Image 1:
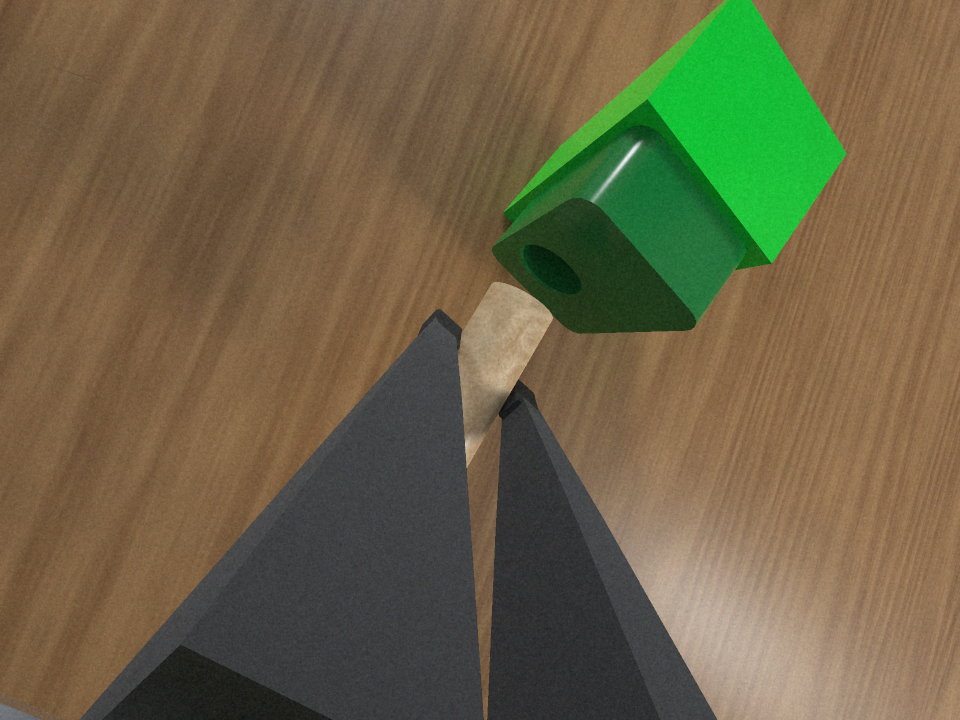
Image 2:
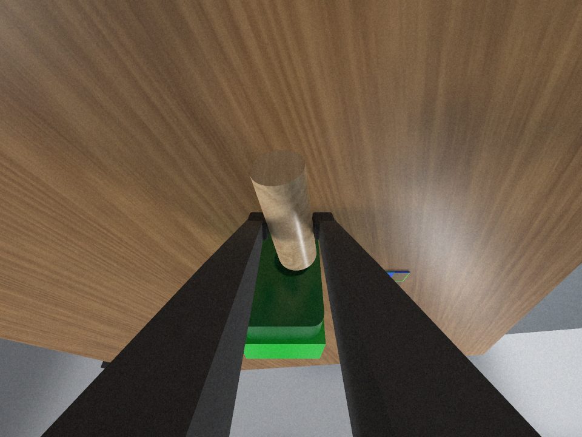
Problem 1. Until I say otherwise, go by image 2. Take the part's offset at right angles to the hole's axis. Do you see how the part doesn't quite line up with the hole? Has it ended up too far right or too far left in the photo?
It's ended up too far right.
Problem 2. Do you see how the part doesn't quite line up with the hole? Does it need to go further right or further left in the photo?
It needs to go further left.
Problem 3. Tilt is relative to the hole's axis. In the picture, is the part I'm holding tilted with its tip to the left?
No
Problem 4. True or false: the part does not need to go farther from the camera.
False
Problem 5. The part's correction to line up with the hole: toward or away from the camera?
Away
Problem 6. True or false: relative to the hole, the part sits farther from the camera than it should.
False
